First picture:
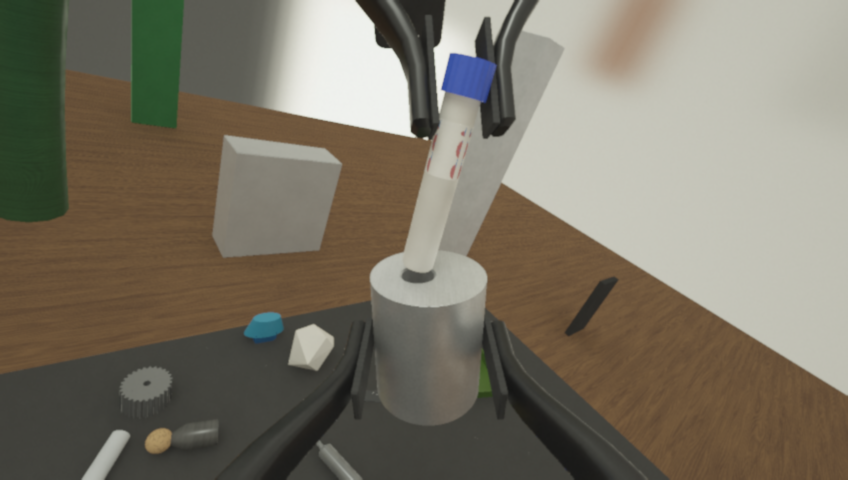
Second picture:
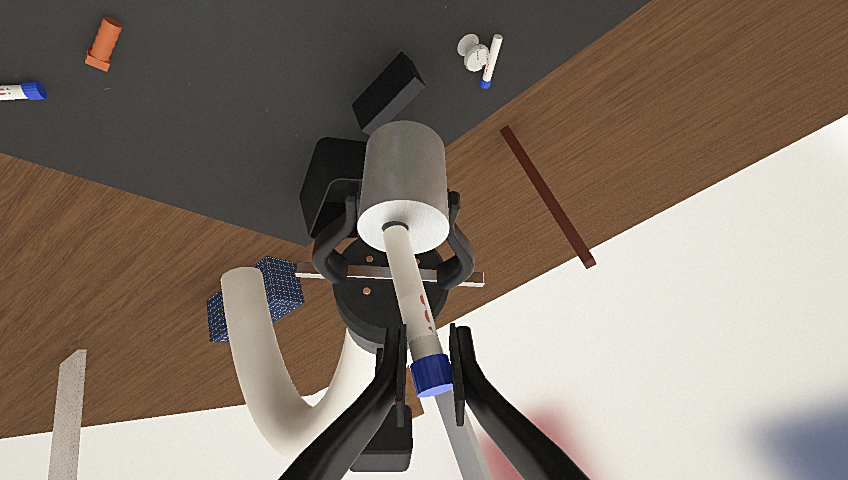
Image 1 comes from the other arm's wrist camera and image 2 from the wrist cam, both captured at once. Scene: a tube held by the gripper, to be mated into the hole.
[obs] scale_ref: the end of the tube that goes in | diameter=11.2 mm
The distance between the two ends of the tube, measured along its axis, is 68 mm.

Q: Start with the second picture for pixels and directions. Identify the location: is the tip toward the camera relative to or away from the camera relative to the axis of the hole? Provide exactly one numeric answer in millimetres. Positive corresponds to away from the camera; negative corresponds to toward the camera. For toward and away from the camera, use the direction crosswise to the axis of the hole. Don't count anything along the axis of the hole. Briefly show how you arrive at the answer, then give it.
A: The second picture: tip at (394,232), hole at (395,230)
The first picture: tip at (417,265), hole at (417,274)
Let g be the gap along the axis, d the offset away from the second picture's camera, and s the offset to the right in the second picture
s ≈ -0.3 mm
In the second picture it looks 1.1 mm out along the axis: 0.81 g + 0.59 d = 1.1
In the first picture it looks 3.2 mm out along the axis: 0.88 g - 0.48 d + 0.01 s = 3.2
Solving: g = 2.7 mm, d = -1.8 mm
=> -1.8
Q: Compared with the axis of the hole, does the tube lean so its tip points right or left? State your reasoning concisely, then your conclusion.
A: Tip at (394,232)
50 mm back along its center line: (423,340)
If it were straight, that would be at (389,344)
The difference has a component of 33.7 px right
At about 2.76 px/mm, that's 33.7 / 2.76 = 12.2 mm
Its back end leans asin(12.2 / 50) = 14° that way, so its tip points left
=> Left
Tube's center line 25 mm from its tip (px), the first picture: (434,199)
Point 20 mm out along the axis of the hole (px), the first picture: (417,221)
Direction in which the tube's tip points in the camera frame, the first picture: [-0.24, 0.90, 0.36]
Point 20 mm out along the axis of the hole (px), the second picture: (393,268)
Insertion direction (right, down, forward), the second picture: [-0.01, -0.82, 0.57]
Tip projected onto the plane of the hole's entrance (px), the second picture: (394,227)
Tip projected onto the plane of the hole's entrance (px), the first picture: (417,271)
